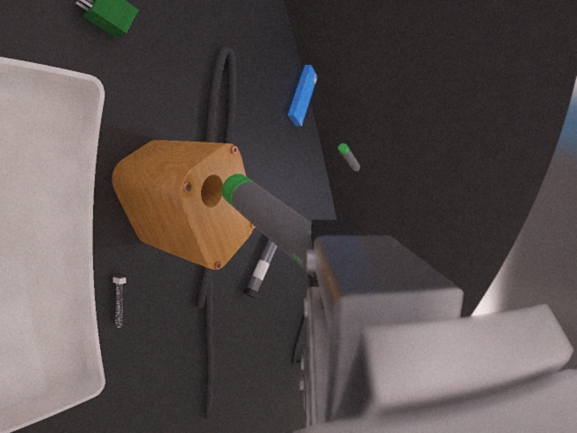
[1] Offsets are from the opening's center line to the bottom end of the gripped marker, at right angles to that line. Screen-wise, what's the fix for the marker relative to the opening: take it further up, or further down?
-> Take it further down on the screen.

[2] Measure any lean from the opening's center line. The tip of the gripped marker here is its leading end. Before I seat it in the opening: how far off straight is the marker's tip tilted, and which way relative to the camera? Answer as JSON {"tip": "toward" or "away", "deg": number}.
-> {"tip": "away", "deg": 18}

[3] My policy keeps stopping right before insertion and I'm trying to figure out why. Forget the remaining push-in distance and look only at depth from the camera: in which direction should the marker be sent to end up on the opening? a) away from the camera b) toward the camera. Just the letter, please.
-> b

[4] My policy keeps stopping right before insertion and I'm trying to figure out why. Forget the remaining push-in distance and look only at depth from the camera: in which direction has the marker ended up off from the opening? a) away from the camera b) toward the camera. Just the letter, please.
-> a

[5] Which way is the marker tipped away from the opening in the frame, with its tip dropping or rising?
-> rising
